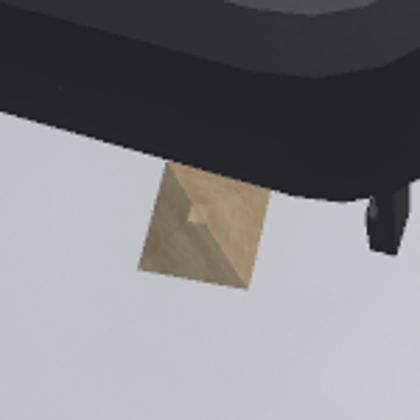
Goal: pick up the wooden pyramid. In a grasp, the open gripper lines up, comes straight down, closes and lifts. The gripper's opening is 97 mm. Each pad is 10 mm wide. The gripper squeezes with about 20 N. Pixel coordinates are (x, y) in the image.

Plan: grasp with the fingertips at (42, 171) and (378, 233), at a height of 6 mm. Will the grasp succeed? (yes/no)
no
